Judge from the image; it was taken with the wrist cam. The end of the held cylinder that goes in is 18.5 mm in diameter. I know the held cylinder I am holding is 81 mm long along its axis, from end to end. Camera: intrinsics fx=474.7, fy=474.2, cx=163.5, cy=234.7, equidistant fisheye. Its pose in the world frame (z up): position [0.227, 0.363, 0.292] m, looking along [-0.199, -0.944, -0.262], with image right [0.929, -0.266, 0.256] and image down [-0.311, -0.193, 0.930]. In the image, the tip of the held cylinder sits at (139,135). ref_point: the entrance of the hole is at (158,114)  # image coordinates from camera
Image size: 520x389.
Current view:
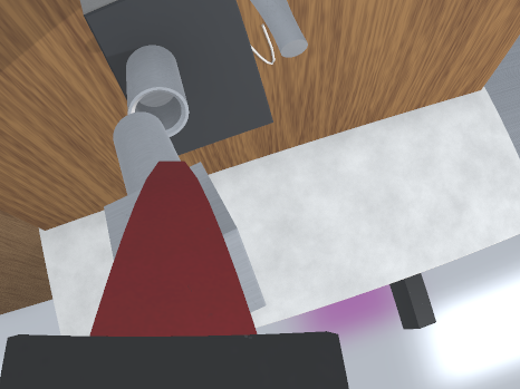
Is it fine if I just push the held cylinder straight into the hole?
No. Tilt the held cylinder's tail end 7° to the left and 6° further from the camera, pivoting on its leading end. Move the held cylinder 8.4 mm to the right and 11.3 mm further from the camera. Then push it straight in.

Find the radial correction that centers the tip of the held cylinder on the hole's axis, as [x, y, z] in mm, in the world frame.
[4.8, -11.4, 6.7]

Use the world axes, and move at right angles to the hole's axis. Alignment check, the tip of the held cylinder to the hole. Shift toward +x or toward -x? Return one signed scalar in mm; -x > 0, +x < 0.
-4.8

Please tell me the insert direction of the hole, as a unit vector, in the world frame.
[0.00, -0.51, -0.86]

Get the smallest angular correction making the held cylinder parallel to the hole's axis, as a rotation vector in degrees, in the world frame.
[4, -8, 5]

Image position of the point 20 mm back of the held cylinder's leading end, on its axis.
(149,162)

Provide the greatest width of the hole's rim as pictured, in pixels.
47 px

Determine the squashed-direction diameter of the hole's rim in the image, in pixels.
40 px

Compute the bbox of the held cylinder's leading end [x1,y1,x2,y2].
[113, 111, 164, 158]

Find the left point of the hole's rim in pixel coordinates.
(135,116)

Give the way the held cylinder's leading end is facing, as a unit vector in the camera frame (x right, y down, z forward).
[-0.20, -0.60, 0.77]

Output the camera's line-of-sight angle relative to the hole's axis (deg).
30°

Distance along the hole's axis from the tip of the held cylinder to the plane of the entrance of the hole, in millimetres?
32.7 mm

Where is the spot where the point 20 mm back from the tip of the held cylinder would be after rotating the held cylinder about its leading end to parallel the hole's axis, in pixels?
(141,169)
